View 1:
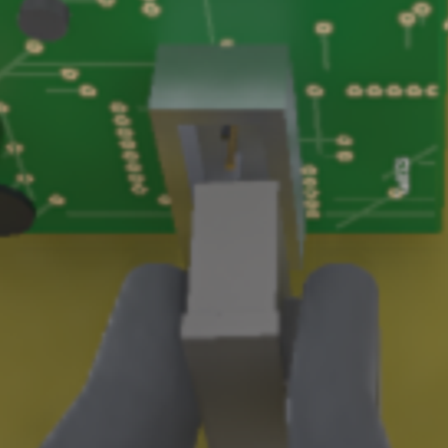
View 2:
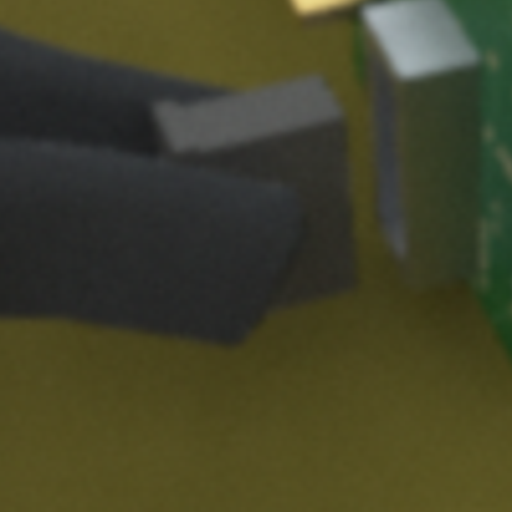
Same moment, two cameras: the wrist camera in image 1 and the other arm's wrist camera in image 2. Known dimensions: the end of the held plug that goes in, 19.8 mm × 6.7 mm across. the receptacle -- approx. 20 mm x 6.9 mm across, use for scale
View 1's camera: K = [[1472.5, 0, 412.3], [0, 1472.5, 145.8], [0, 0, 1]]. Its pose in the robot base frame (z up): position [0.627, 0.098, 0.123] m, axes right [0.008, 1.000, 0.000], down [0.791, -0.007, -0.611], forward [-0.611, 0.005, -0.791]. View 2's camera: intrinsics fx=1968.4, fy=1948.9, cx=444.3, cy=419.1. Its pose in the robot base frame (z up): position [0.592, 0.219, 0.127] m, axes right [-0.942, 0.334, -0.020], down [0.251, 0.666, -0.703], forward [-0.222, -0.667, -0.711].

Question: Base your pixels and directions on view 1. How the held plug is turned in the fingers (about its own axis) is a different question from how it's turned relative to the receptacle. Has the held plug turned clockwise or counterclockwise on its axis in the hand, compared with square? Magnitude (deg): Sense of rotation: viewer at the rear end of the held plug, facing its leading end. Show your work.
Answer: Across its leading end, its midline runs from (208, 248) to (286, 246)
Square in the fingers, that would run from (208, 248) to (286, 246)
So it's rolled about 0°
Final answer: 0 degrees
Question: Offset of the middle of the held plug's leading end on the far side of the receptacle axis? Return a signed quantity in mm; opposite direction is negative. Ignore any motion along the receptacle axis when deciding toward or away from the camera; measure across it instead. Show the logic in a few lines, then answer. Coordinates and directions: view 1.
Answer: View 1: leading end at (247, 247), receptacle at (231, 195)
View 2: leading end at (340, 184), receptacle at (387, 154)
Let g be the gap along the axis, d the offset away from view 1's camera, and s the offset to the right in view 1
s ≈ 1.8 mm
In view 1 it looks 4.4 mm out along the axis: 0.81 g + 0.58 d = 4.4
In view 2 it looks 1.7 mm across the axis (down is positive): 0.68 d + 0.73 s = 1.7
Solving: g = 5.0 mm, d = 0.6 mm
Final answer: 0.6
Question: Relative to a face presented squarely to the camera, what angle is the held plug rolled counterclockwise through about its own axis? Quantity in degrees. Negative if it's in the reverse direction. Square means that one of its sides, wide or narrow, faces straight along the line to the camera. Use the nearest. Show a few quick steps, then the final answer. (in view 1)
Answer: Across its leading end, its midline runs from (208, 248) to (286, 246)
Square to the camera, that would run from (208, 246) to (286, 248)
So it's rolled about 6° counterclockwise
Final answer: 6
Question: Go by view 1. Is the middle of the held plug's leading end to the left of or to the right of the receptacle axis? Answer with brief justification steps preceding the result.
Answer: Leading end at (247, 247), receptacle at (231, 195)
Gap along the axis ≈ 4.9 mm
Pushed straight in, it lands at (251, 201)
Its miss has a component of 20.3 px right
Scale that way ≈ 11.37 px/mm
Offset = 20.3 / 11.37 = 1.8 mm
Final answer: Right
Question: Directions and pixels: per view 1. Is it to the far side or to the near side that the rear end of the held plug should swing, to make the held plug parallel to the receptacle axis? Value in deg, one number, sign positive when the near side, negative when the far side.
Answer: 0
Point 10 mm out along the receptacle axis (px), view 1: (222, 292)
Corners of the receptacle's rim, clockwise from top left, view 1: (177, 124), (261, 124), (278, 258), (204, 258)
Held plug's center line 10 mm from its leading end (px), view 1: (244, 348)
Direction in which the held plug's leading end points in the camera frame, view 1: [-0.04, -0.79, 0.61]
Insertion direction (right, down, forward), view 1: [0.00, -0.79, 0.61]
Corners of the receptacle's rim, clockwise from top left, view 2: (370, 41), (394, 84), (403, 261), (380, 216)
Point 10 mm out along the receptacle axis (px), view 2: (280, 178)
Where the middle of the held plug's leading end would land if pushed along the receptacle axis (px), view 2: (393, 172)
